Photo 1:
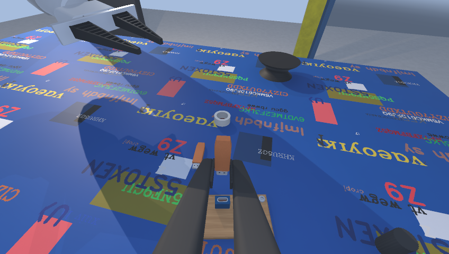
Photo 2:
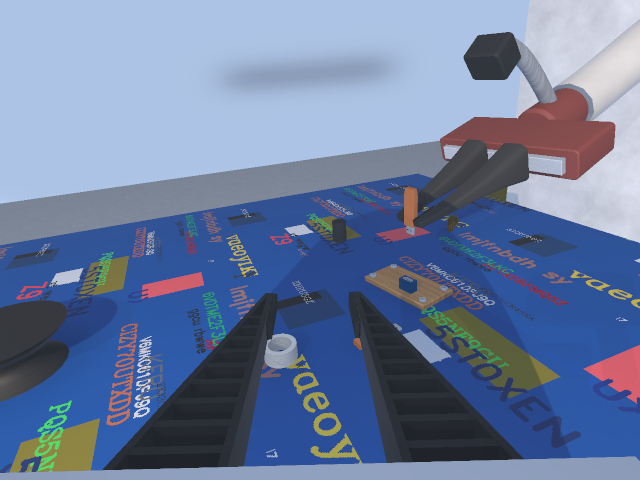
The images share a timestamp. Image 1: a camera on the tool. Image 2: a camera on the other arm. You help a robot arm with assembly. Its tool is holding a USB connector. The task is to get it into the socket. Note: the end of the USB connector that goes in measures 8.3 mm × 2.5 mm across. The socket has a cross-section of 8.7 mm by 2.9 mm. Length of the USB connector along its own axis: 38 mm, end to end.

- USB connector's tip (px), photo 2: (410, 233)
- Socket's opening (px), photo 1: (222, 199)
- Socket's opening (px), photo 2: (408, 279)
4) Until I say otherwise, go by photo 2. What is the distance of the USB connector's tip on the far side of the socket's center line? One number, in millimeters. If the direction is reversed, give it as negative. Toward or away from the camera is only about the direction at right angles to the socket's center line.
-1
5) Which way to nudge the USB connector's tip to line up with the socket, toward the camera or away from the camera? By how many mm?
1 mm away
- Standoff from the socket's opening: 43 mm
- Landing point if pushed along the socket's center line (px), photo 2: (409, 279)
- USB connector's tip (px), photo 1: (221, 173)
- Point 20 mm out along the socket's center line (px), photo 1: (223, 188)
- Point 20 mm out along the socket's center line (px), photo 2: (408, 258)
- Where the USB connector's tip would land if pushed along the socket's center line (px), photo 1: (220, 199)
